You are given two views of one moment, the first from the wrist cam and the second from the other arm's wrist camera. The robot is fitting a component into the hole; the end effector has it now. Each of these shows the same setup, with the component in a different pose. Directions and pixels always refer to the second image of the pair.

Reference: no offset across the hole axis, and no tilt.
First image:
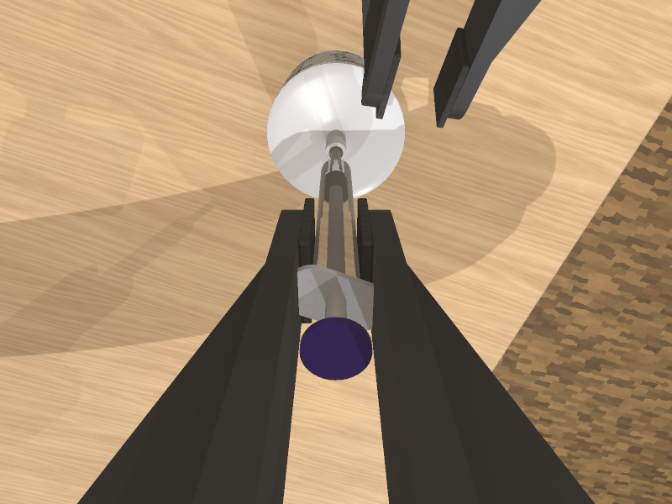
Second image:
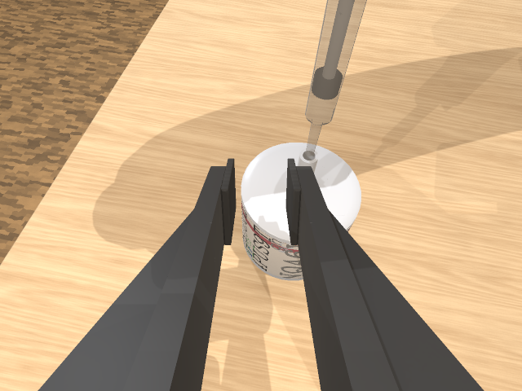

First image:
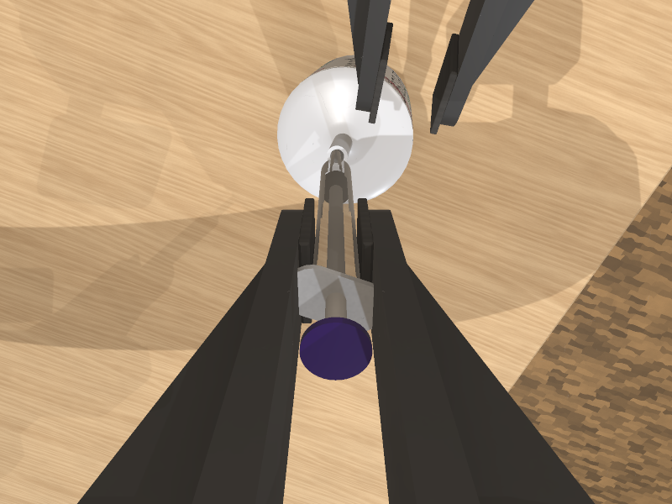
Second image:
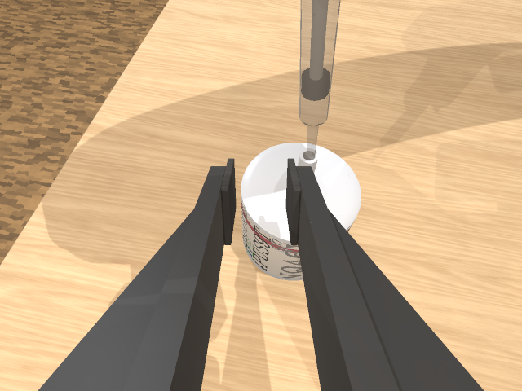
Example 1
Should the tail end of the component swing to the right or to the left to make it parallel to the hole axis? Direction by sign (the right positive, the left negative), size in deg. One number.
+7

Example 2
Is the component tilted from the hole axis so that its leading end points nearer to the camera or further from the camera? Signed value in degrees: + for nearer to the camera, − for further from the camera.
-2

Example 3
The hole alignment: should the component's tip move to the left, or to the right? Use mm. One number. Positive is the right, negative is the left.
-0.7

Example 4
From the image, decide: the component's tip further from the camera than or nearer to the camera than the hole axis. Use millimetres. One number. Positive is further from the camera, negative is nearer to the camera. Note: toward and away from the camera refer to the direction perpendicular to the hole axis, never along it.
-1.4
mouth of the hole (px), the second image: x=309, y=155

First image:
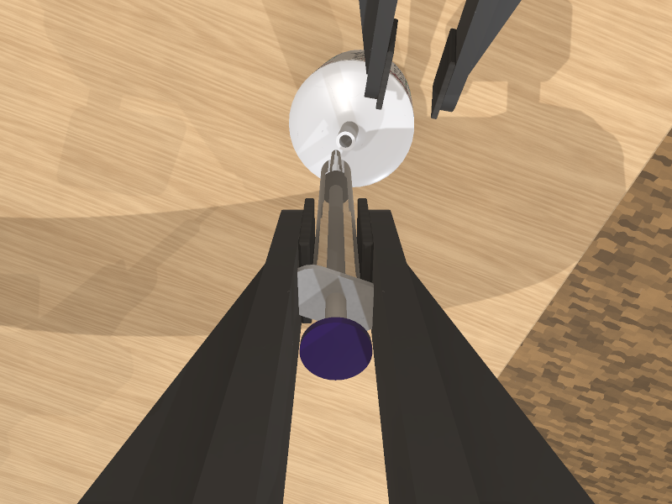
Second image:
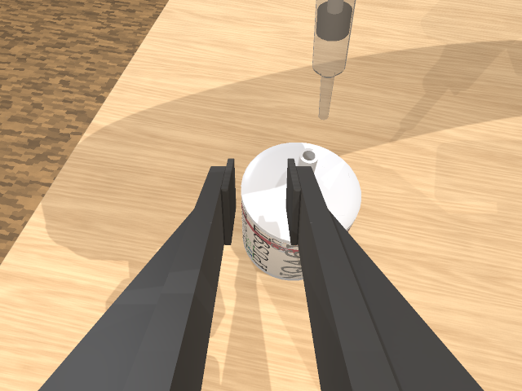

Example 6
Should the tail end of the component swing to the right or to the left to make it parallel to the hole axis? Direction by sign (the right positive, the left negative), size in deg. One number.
+6

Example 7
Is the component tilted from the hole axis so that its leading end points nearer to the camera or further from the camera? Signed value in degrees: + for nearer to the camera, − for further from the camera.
-2

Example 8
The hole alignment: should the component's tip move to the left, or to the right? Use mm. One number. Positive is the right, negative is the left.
-1.7

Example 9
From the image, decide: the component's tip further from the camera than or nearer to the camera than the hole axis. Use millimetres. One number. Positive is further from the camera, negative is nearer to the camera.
-0.4
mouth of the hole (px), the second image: x=309, y=155
